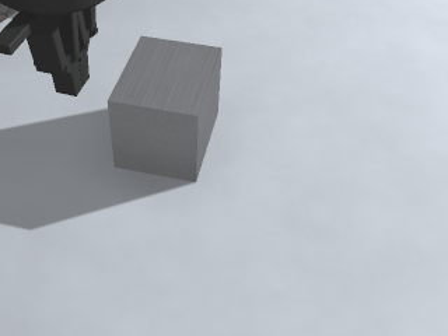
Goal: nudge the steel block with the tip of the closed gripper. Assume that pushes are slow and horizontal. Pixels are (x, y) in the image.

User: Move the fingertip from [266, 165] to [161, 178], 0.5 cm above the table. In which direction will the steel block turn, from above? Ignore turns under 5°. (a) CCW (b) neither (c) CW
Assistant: c
